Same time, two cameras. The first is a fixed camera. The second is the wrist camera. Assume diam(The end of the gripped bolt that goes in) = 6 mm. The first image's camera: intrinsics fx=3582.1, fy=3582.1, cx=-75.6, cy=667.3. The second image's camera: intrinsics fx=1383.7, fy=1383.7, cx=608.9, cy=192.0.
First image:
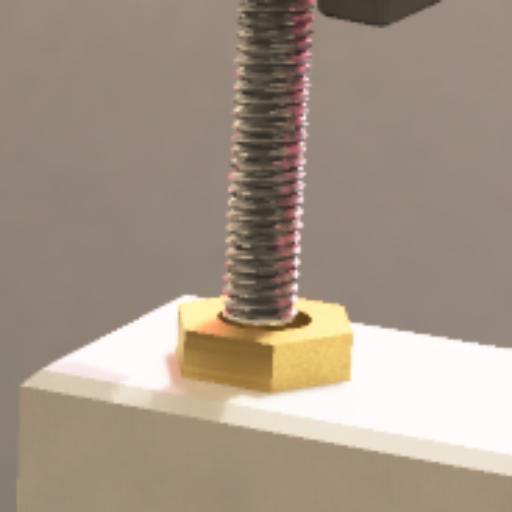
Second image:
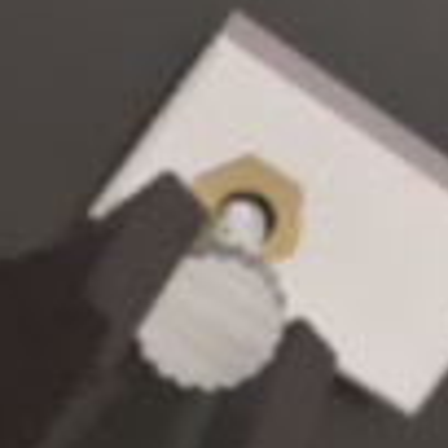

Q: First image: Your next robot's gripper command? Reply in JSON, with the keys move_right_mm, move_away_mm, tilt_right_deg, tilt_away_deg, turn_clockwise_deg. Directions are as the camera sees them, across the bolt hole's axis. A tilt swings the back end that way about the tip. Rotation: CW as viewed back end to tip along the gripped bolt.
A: {"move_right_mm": 0.5, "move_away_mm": 0.5, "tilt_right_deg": 0, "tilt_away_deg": 0, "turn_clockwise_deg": 0}
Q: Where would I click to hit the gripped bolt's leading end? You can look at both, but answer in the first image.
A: (258, 317)
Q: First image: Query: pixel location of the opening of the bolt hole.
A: (264, 317)
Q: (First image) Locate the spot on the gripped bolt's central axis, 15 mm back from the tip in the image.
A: (269, 132)
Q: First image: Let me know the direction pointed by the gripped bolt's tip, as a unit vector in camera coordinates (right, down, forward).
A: [-0.02, 0.93, 0.37]
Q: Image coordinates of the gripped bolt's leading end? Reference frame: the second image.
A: (240, 222)
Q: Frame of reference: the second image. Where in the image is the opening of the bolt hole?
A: (245, 219)
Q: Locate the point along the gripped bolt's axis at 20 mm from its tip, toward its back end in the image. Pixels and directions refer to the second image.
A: (224, 273)
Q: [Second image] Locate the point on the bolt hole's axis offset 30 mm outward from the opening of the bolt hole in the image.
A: (221, 298)
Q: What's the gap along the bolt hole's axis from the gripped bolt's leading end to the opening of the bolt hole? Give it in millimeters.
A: 0.2 mm
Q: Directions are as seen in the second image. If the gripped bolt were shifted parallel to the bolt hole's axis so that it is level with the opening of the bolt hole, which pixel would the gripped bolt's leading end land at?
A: (240, 222)
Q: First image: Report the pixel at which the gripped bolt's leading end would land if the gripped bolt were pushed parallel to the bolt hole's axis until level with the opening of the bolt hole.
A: (258, 319)
